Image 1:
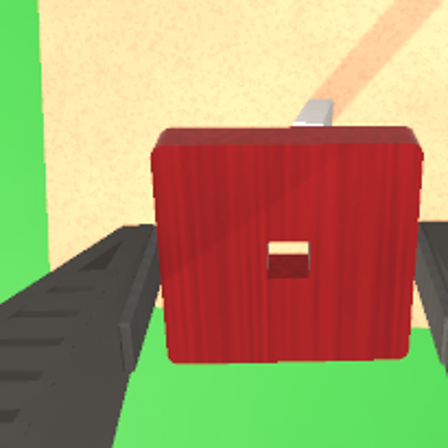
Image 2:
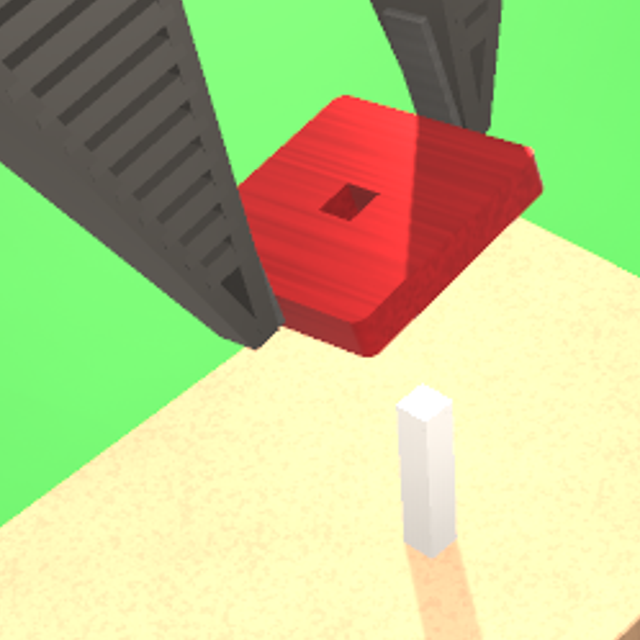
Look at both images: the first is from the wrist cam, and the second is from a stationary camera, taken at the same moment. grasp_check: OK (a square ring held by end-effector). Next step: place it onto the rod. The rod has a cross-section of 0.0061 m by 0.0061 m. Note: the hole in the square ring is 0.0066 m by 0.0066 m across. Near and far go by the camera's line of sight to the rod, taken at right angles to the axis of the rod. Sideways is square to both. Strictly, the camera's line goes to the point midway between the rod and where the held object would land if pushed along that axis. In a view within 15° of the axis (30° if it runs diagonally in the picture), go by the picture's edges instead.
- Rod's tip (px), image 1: (307, 138)
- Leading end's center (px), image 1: (288, 236)
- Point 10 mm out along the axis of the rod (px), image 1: (300, 149)
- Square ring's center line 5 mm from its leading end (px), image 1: (288, 253)
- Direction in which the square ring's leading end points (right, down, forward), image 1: [-0.04, -0.34, 0.94]
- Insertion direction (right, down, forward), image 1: [0.11, -0.15, 0.98]
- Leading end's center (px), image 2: (362, 238)
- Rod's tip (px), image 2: (424, 402)
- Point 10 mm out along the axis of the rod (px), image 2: (422, 353)
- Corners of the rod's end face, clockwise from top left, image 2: (396, 404), (422, 383), (452, 400), (426, 422)
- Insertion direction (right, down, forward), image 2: [0.04, 0.69, 0.73]
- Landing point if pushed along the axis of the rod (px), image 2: (371, 374)
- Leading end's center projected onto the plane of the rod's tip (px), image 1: (306, 187)

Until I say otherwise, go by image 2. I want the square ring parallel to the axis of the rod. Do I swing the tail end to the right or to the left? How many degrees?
Right, 14°

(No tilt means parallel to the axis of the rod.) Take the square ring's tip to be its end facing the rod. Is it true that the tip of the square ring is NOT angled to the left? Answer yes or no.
yes

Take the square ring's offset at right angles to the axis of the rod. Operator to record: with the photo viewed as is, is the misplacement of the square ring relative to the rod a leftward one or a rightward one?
Leftward

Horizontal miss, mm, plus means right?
-7.8 mm

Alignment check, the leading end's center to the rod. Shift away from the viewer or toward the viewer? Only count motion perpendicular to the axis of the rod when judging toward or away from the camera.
Toward
